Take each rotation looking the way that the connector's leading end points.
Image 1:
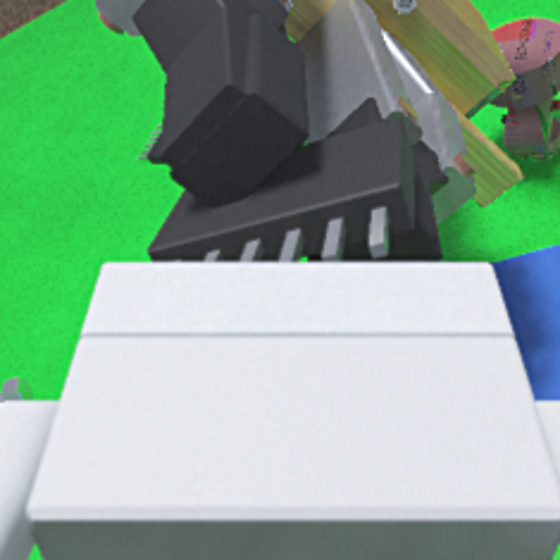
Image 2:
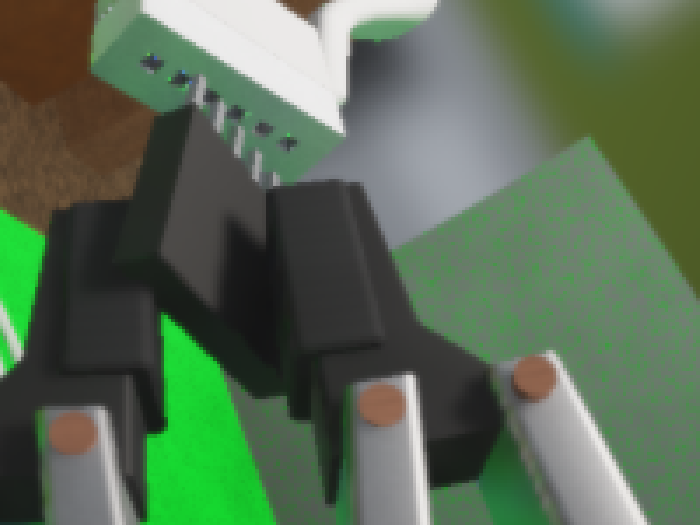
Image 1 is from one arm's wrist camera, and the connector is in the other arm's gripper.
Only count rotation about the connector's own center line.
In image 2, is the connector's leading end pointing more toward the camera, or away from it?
away

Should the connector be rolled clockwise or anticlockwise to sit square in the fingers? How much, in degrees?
clockwise, 28°

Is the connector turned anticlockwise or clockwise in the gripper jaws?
anticlockwise
